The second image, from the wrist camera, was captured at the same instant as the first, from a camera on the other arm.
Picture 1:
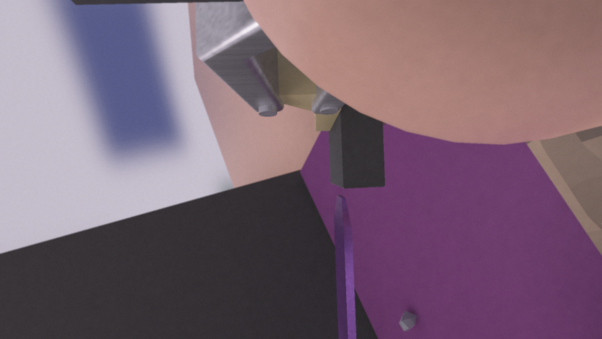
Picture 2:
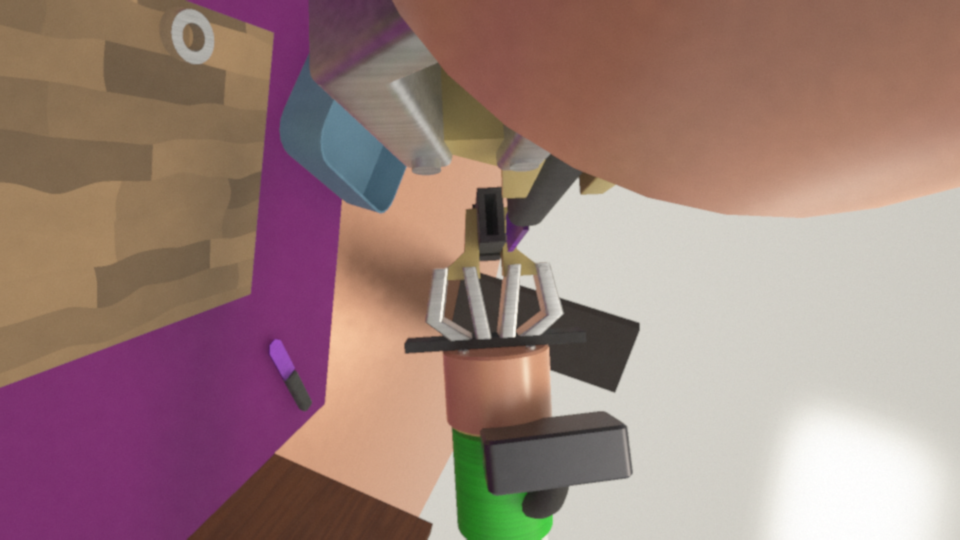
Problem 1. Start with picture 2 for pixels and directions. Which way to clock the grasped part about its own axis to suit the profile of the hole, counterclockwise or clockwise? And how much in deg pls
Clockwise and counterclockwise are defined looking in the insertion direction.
counterclockwise, 1°

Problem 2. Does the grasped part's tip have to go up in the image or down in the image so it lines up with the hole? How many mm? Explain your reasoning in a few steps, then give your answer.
Leading end at (507, 236), hole at (491, 214)
Gap along the axis ≈ 2.4 mm
Pushed straight in, it lands at (507, 237)
Its miss has a component of 22.8 px down in the image
Scale that way ≈ 2.11 px/mm
Offset = 22.8 / 2.11 = 10.8 mm
Answer: up, 10.8 mm

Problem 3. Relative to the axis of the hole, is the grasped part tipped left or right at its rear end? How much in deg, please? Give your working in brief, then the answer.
Leading end at (507, 236)
50 mm back along its center line: (520, 212)
If it were straight, that would be at (520, 212)
The difference has a component of 0.0 px right
At about 2.83 px/mm, that's 0.0 / 2.83 = 0.0 mm
Its rear end leans asin(0.0 / 50) = 0° that way
Answer: 0°
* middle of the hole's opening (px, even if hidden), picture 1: (354, 184)
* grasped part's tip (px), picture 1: (341, 196)
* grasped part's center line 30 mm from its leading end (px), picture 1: (344, 296)
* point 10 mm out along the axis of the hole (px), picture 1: (355, 214)
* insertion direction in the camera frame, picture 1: [-0.04, -1.00, -0.01]
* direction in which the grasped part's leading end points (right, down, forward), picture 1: [-0.04, -1.00, -0.01]
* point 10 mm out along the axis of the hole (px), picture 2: (492, 209)
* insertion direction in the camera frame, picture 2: [-0.03, 0.09, 1.00]
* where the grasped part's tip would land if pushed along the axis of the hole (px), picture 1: (340, 188)
